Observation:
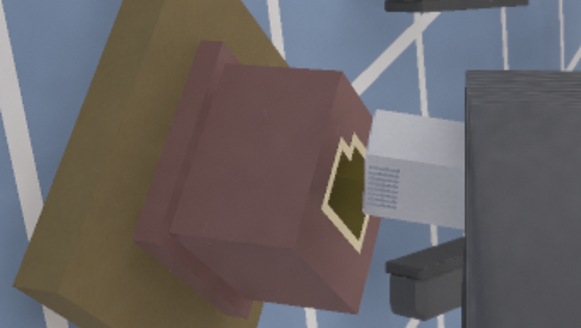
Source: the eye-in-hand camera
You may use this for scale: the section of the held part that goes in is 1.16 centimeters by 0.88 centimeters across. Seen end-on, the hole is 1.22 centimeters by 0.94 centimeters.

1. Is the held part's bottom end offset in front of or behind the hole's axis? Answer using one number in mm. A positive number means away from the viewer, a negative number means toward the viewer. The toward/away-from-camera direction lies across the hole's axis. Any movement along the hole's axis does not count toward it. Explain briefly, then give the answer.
Tip at (368,162), hole at (350,196)
Gap along the axis ≈ 5.3 mm
Pushed straight in, it lands at (327,158)
Its miss has a component of 26.9 px toward the viewer
Scale that way ≈ 3.24 px/mm
Offset = 26.9 / 3.24 = 8.3 mm
=> -8.3

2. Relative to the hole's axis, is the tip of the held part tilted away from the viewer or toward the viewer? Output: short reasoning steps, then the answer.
If it were straight, the held part would be seen about 68° from end-on
It's seen about 86° from end-on
Its back end leans 86 - 68 = 18° away from the viewer, so its tip points toward the viewer
=> toward

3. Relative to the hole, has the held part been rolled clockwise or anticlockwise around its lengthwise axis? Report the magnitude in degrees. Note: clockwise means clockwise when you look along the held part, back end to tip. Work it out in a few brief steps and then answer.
Across its tip, its midline runs from (361,192) to (374,133)
Matched to the hole, that would run from (361,197) to (374,128)
So it's rolled about 15° clockwise
=> clockwise, 15°

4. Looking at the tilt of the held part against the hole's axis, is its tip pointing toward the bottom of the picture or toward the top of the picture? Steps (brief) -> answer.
Tip at (368,162)
10 mm back along its center line: (453,175)
If it were straight, that would be at (449,169)
The difference has a component of 4.6 px toward the bottom of the picture
At about 8.73 px/mm, that's 4.6 / 8.73 = 0.5 mm
Its back end leans asin(0.5 / 10) = 3° that way, so its tip points toward the top of the picture
=> up

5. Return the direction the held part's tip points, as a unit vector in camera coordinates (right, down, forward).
[-0.99, -0.15, 0.05]
